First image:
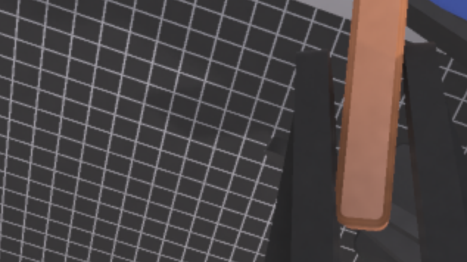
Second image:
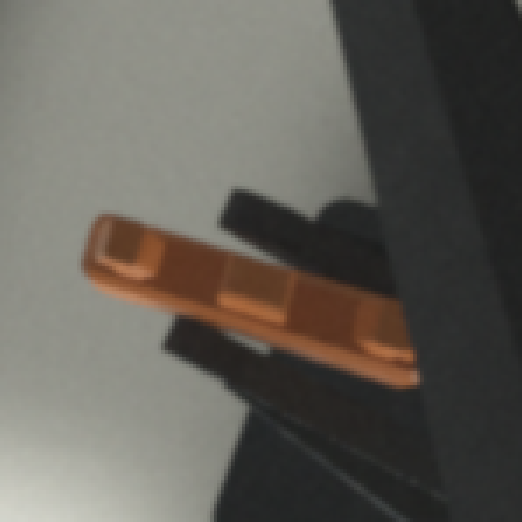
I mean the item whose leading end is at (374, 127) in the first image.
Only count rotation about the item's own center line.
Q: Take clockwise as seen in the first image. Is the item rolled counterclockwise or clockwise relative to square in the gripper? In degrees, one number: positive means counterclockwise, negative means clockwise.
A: -9.0
